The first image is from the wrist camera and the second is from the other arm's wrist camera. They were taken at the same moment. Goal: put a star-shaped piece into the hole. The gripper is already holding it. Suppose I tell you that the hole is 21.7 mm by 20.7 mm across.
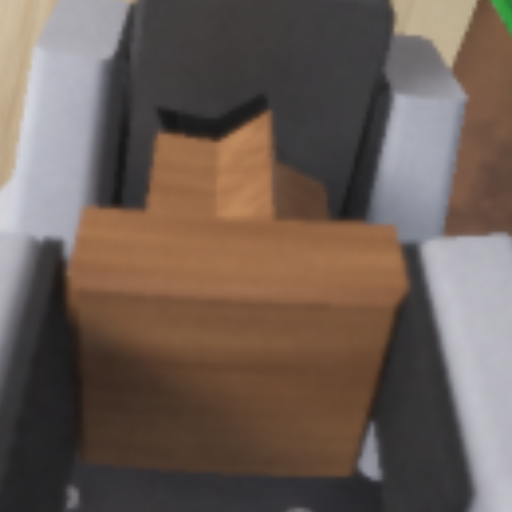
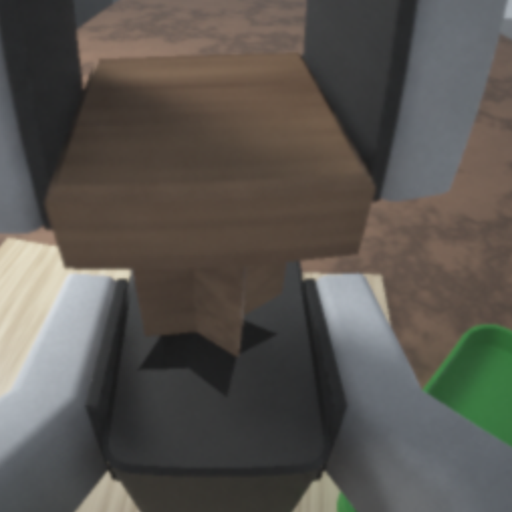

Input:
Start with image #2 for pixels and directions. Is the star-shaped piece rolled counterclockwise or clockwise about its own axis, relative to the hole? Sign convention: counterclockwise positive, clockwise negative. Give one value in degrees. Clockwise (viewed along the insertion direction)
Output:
4.1
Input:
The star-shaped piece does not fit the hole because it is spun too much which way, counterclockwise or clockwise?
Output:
counterclockwise
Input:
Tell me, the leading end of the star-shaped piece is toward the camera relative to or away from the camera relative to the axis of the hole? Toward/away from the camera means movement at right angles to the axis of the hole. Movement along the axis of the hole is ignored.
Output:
Away
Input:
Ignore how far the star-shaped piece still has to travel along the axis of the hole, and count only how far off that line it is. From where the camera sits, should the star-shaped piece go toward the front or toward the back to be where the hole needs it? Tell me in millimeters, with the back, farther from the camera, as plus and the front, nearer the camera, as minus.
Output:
-2.0 mm
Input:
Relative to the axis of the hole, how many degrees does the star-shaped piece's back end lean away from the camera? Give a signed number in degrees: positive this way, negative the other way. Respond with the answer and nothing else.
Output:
0.0
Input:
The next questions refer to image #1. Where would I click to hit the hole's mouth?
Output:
[223, 160]
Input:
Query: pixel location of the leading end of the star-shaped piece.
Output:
[231, 182]
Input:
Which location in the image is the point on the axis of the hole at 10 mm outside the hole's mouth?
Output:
[221, 211]
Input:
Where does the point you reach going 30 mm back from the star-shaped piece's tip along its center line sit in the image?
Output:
[227, 379]
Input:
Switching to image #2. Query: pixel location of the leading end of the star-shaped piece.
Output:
[207, 298]
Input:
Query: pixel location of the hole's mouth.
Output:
[202, 335]
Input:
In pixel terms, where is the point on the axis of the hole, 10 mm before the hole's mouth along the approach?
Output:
[201, 296]
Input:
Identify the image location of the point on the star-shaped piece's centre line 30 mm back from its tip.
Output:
[204, 121]
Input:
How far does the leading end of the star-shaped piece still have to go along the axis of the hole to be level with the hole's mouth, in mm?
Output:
6.9 mm
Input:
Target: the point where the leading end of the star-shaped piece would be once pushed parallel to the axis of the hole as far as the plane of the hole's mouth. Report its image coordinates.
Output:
[208, 324]
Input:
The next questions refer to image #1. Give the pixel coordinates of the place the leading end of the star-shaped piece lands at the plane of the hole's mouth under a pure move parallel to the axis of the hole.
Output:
[232, 147]
